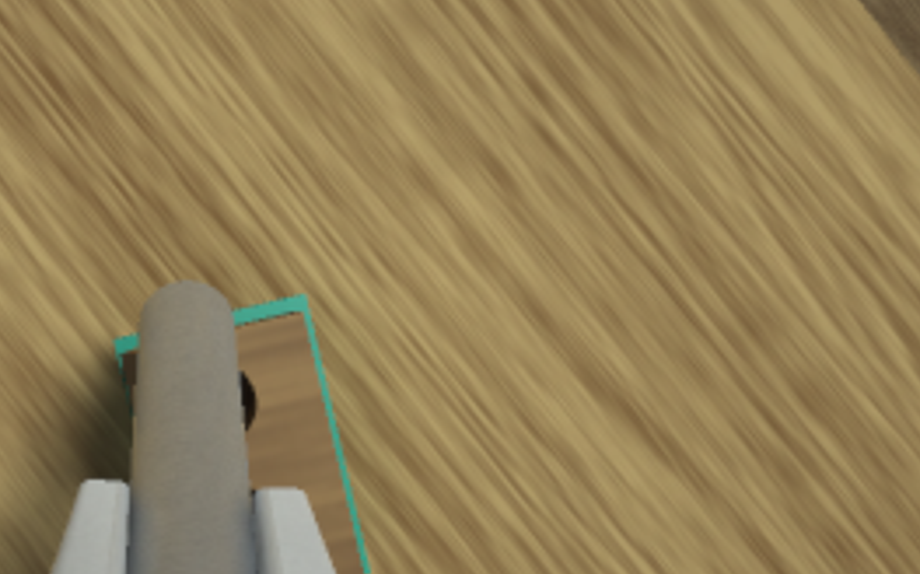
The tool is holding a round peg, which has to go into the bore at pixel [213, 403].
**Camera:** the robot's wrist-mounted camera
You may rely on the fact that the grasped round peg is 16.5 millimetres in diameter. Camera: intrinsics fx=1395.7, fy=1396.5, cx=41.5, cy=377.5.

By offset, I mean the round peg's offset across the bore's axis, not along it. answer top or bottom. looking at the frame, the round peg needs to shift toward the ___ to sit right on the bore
bottom
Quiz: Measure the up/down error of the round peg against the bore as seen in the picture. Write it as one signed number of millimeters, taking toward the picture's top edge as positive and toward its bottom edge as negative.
+15.8 mm
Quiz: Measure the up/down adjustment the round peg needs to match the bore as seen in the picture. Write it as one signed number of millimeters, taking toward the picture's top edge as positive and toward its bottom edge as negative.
-15.8 mm
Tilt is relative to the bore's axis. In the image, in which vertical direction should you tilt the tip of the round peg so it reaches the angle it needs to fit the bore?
Down
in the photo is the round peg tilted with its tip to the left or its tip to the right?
left
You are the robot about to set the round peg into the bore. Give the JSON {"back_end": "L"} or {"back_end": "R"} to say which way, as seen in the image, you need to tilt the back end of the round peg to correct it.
{"back_end": "L"}
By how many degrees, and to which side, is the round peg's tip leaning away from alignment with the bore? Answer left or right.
2 degrees, left
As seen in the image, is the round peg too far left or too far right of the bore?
Too far left
